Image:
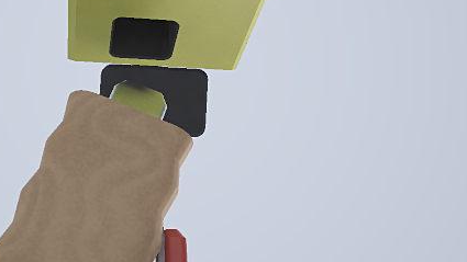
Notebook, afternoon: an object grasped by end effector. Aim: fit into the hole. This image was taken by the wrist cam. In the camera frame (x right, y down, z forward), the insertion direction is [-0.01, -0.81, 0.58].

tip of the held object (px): (140, 96)
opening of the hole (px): (143, 39)
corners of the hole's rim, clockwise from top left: (114, 18), (178, 22), (168, 59), (110, 56)
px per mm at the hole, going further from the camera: 2.8
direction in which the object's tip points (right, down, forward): [0.31, -0.74, 0.60]
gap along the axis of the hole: 10.7 mm
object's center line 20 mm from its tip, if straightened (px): (141, 180)
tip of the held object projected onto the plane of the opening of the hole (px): (140, 57)
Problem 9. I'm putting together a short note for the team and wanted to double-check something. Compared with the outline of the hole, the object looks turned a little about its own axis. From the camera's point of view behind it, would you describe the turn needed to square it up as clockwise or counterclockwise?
Counterclockwise
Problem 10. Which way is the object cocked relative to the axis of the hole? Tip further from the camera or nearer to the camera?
further
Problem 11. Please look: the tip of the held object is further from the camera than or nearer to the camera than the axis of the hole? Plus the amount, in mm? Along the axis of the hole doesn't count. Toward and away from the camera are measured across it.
6.7 mm further
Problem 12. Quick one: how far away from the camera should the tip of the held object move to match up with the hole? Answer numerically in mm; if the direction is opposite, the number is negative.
-6.7
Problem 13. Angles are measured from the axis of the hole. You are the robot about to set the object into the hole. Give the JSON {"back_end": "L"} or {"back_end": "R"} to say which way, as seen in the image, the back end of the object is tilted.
{"back_end": "L"}
